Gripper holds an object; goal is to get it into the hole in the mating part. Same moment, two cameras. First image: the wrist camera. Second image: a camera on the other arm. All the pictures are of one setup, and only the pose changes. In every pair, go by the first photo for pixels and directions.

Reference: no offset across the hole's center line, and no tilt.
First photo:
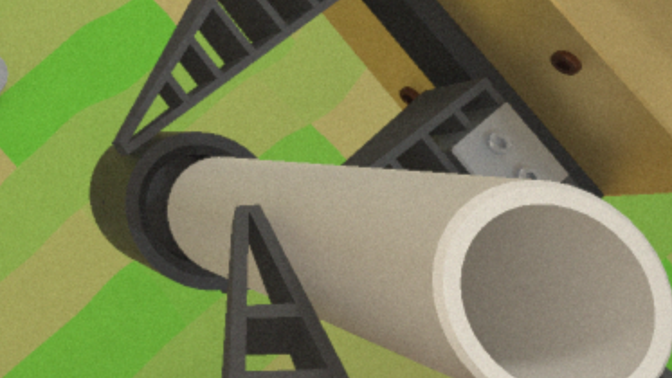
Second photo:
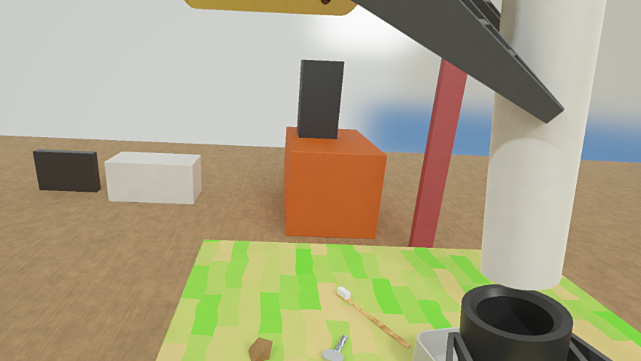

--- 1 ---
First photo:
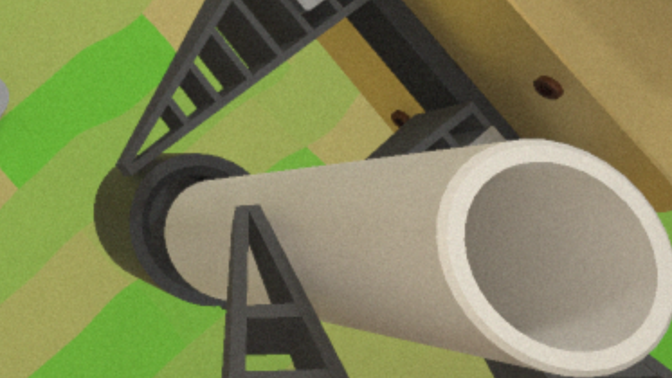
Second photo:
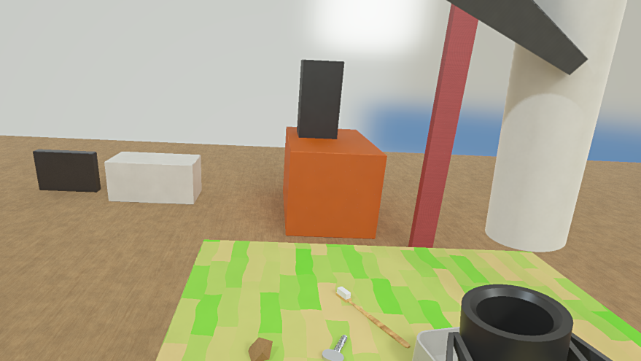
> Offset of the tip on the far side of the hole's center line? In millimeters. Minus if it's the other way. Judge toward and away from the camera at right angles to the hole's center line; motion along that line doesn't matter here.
-3.4
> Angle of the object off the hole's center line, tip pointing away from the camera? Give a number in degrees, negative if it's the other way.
0.0
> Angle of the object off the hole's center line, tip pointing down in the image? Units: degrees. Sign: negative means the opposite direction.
+3.7
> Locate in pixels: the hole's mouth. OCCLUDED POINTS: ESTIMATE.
[204, 228]
